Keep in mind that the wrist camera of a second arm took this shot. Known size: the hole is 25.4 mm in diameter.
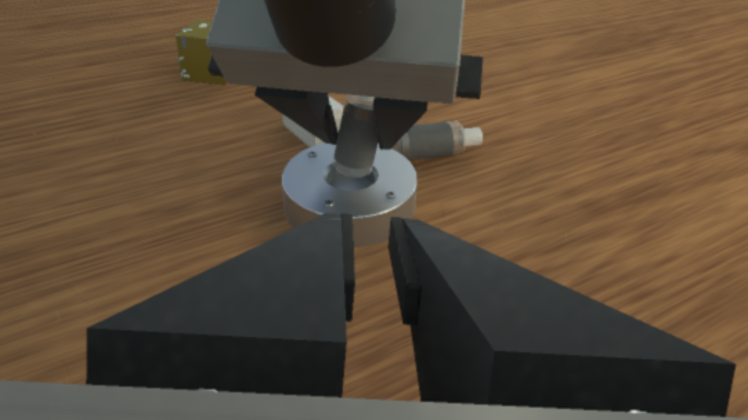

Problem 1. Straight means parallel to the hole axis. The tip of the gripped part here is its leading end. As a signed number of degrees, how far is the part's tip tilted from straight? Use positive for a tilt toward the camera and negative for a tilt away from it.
+4°
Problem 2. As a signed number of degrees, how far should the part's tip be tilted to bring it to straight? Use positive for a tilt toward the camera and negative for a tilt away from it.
-4°
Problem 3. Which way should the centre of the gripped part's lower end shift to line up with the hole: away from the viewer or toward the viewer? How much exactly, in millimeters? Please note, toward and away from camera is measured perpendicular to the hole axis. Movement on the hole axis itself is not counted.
toward, 2.1 mm
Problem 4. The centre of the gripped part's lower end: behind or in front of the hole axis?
behind
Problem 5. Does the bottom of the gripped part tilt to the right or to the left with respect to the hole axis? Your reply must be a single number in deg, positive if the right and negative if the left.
-10
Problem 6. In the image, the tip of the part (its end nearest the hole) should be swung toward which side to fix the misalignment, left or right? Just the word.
right
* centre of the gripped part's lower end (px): [351, 169]
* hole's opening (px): [350, 174]
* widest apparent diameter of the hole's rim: 48 px
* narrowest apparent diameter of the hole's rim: 27 px
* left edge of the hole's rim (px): [326, 174]
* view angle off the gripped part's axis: 61°
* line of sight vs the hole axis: 56°
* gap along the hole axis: 1.8 mm
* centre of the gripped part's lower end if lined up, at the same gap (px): [350, 171]
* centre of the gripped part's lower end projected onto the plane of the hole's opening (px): [351, 172]
